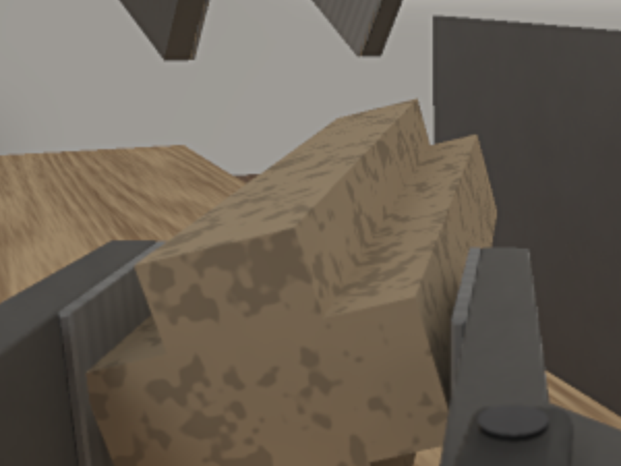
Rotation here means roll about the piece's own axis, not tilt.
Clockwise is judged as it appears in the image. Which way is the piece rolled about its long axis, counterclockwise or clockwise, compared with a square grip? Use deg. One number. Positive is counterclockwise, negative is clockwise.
15
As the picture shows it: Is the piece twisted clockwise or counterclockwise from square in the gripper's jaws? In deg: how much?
Counterclockwise, 15 deg
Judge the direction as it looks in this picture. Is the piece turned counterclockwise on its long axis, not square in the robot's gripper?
Yes
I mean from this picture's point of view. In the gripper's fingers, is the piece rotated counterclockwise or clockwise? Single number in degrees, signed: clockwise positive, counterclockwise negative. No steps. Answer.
-15
